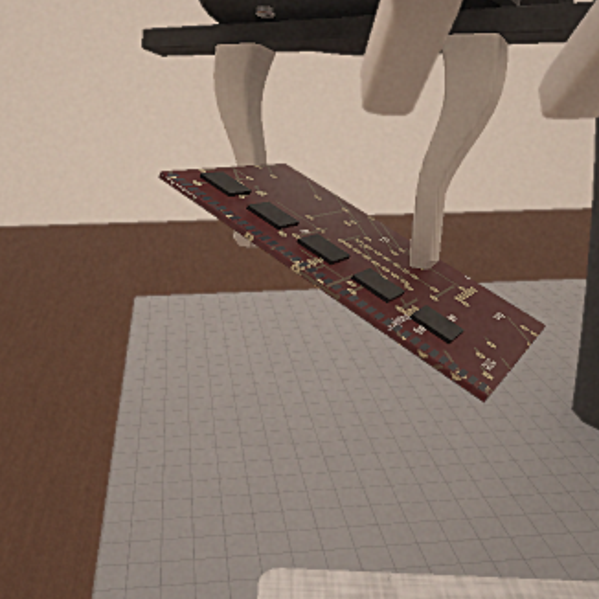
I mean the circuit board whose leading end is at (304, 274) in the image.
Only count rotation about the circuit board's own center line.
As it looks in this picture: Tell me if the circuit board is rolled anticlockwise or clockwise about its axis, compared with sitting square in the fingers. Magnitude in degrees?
clockwise, 26°
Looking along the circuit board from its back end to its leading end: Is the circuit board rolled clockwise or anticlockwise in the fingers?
anticlockwise
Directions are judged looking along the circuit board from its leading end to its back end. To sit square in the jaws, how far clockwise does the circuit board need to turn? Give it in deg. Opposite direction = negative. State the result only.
-26
